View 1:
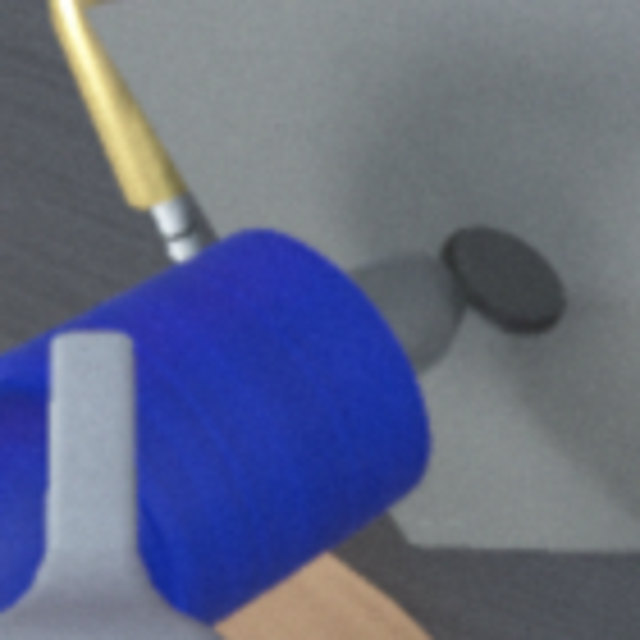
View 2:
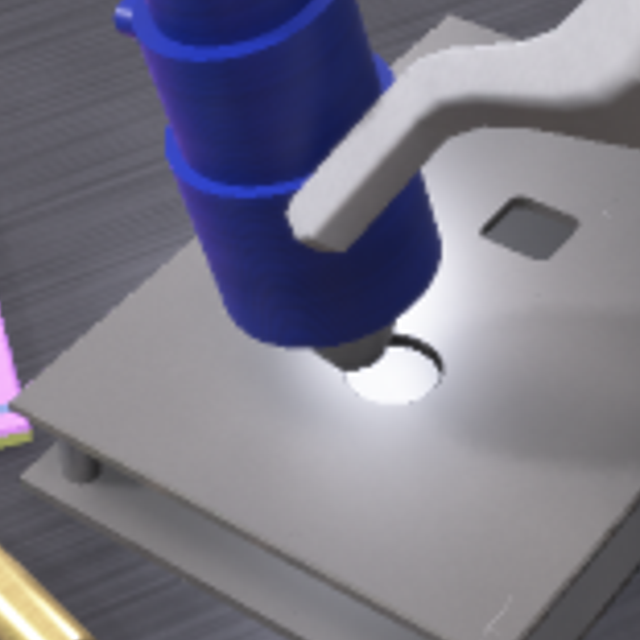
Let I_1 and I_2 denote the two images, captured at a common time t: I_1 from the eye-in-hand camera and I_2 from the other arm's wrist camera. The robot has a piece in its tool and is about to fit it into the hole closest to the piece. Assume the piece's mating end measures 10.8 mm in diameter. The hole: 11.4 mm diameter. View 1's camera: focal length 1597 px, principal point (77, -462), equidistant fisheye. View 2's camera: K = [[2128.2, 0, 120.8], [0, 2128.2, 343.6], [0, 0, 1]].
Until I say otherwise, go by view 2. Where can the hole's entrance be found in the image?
(392, 367)

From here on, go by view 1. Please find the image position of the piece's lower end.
(434, 289)

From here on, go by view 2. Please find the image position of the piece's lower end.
(357, 348)

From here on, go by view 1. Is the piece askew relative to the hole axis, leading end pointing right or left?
right

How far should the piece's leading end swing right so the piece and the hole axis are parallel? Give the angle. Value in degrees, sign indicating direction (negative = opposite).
-14

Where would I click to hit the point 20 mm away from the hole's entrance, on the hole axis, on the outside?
(370, 441)

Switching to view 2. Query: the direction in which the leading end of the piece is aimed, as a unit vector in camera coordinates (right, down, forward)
[0.30, 0.69, 0.66]

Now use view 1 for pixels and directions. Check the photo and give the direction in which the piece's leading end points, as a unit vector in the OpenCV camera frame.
[0.81, -0.20, 0.55]

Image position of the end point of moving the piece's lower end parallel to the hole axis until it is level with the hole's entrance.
(458, 260)

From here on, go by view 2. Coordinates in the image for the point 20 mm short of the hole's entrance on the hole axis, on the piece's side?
(395, 239)

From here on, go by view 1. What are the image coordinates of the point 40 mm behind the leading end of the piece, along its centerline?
(29, 535)

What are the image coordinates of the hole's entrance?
(501, 282)

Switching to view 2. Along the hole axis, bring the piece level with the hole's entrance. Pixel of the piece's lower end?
(357, 373)

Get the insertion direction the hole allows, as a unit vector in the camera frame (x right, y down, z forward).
[0.07, 0.73, 0.68]

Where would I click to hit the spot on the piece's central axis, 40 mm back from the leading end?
(269, 86)

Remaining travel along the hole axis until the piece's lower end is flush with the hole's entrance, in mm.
4.0 mm
